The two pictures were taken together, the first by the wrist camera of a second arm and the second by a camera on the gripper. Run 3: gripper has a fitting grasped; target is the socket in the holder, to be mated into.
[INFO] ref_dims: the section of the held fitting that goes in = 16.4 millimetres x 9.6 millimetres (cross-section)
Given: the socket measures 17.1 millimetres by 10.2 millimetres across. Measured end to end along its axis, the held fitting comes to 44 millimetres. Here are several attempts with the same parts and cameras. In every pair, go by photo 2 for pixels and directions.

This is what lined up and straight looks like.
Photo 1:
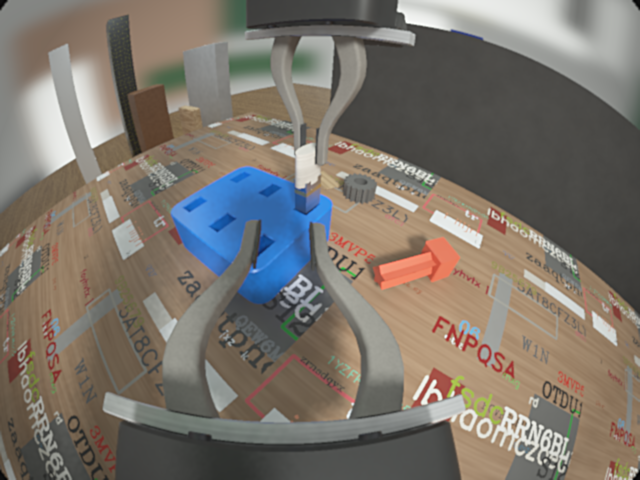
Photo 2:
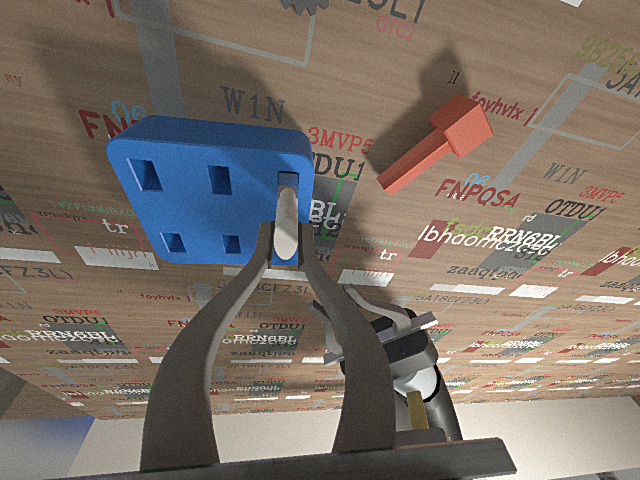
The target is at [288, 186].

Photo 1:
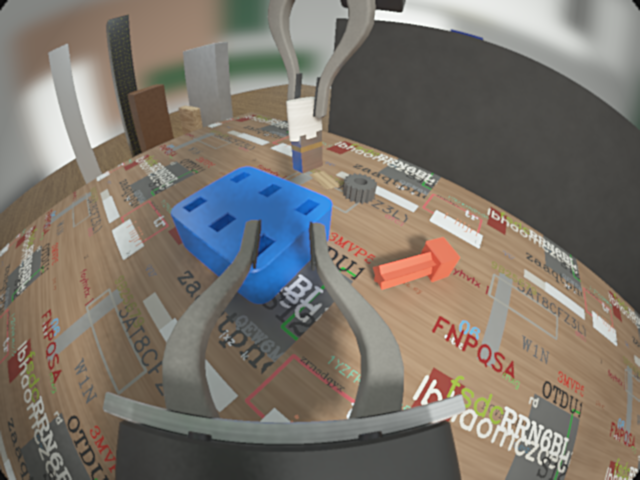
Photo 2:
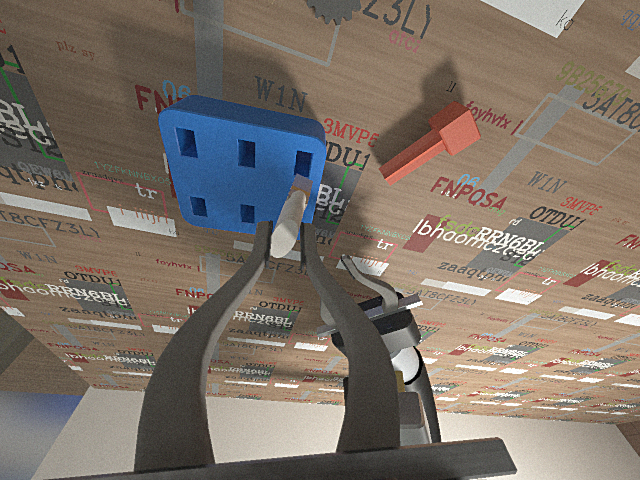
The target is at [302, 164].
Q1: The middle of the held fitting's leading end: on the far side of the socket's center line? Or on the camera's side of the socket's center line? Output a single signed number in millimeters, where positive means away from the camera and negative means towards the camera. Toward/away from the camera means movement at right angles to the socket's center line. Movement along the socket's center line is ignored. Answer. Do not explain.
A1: 0.0
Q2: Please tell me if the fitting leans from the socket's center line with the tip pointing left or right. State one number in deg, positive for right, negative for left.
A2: 6
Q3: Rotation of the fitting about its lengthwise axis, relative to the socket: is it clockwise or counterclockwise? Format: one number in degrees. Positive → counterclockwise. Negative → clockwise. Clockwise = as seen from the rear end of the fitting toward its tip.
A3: -14
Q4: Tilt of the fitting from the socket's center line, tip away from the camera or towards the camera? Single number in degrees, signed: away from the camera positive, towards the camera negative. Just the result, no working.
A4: 1
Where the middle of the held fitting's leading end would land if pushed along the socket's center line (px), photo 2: [302, 164]

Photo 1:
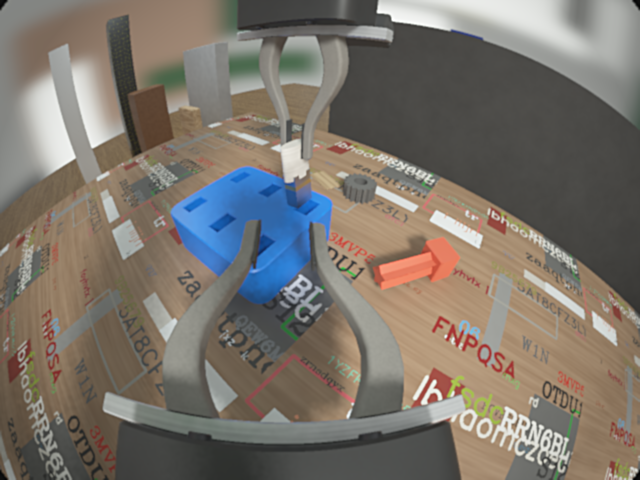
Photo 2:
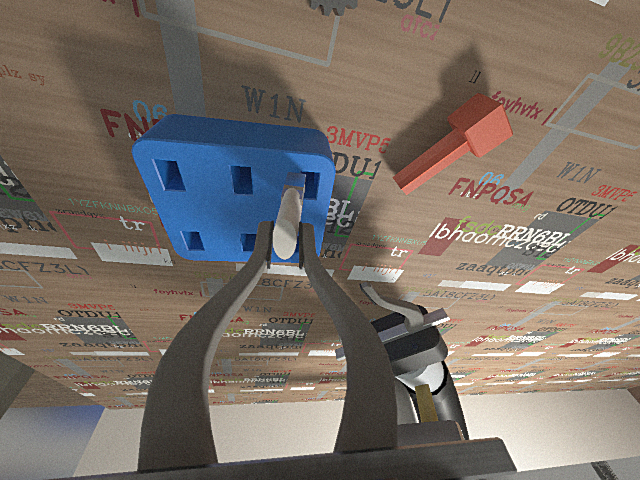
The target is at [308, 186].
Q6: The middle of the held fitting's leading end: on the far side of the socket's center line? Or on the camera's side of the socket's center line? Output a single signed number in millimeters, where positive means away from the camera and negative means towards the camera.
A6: -1.0
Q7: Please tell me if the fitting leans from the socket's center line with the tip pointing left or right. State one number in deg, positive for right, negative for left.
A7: 7
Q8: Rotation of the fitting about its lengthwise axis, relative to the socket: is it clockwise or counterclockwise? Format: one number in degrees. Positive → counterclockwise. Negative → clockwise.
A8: 0
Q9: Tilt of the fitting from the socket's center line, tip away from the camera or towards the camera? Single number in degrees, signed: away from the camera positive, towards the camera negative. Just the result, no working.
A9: 1
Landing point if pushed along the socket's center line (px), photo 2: [296, 185]

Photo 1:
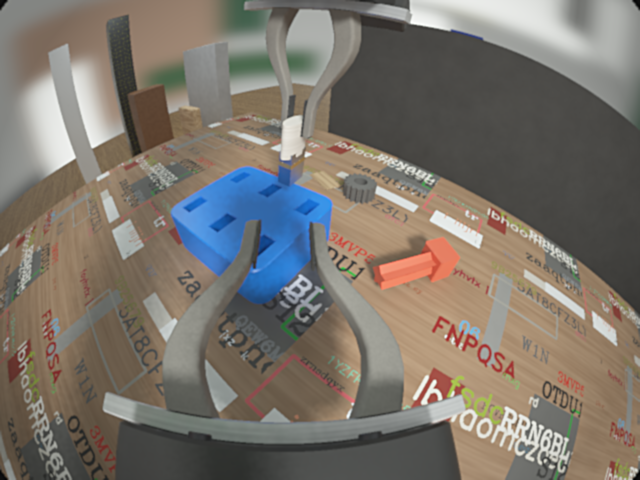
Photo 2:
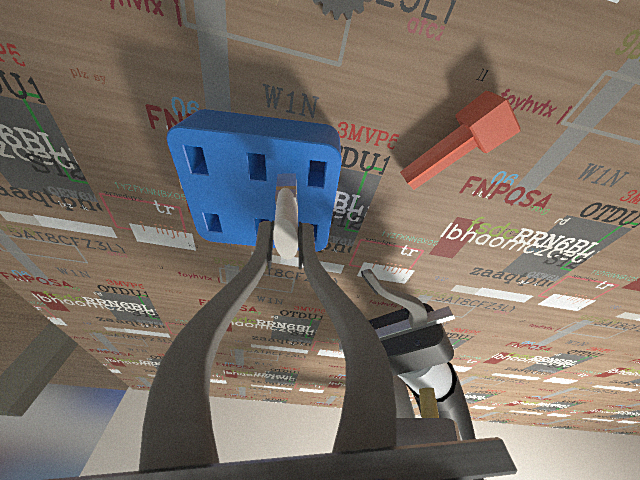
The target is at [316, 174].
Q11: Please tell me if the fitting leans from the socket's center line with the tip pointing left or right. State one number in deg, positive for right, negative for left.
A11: -6
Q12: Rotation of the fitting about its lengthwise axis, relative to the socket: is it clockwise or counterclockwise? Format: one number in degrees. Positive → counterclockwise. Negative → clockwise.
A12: 6
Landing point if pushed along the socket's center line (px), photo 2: [291, 172]

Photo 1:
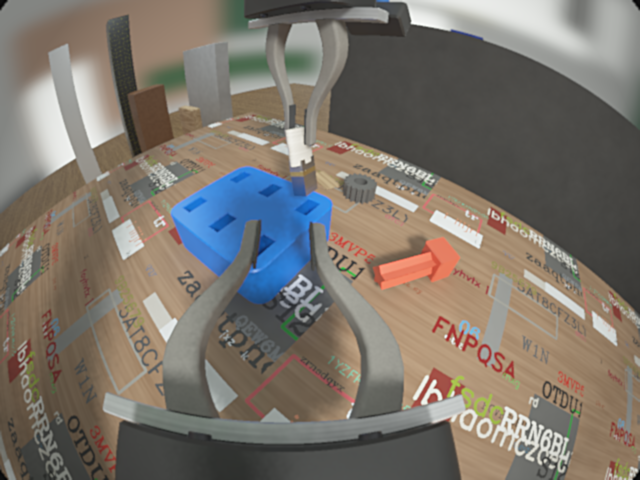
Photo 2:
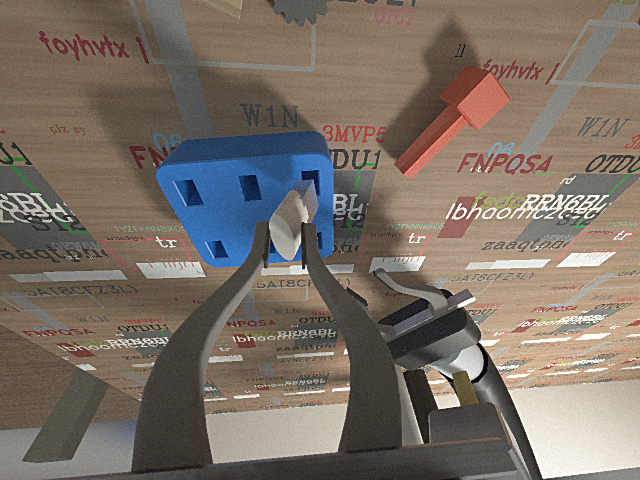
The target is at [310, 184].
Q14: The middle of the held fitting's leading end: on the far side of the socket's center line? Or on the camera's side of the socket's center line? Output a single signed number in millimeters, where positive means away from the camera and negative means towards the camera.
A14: -0.5
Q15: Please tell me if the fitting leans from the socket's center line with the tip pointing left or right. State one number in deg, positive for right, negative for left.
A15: 16
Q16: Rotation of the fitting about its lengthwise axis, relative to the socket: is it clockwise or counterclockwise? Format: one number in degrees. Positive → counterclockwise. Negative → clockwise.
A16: 8
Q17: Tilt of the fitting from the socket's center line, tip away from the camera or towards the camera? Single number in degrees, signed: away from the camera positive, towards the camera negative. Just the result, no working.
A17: 7
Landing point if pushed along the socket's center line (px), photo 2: [307, 183]

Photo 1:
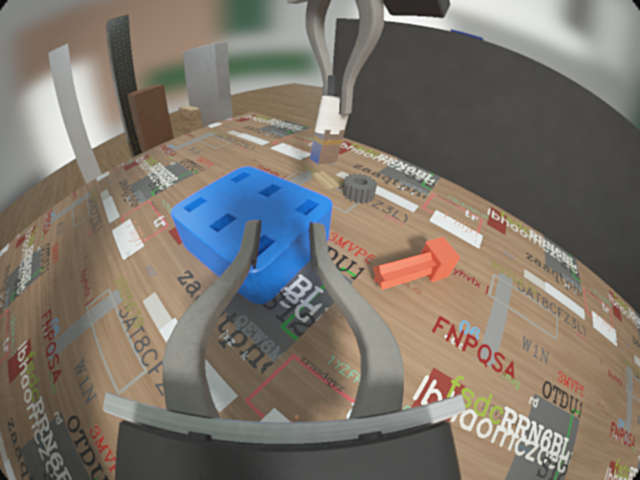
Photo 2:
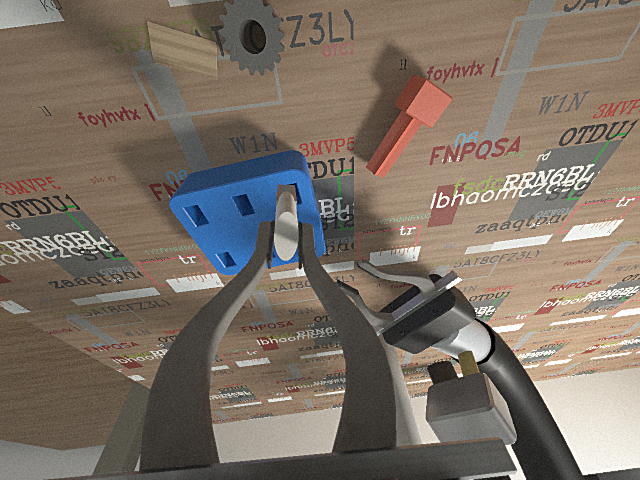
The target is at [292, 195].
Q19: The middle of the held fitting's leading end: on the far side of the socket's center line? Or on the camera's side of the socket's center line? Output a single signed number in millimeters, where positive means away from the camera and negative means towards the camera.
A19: -15.4
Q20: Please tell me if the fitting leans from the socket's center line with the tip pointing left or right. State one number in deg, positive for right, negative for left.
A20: -1
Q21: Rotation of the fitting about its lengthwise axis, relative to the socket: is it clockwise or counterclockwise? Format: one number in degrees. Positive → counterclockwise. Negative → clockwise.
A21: -18
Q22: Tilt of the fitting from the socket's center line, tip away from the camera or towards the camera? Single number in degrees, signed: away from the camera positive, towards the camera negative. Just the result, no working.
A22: 10
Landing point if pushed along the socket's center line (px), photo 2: [286, 174]
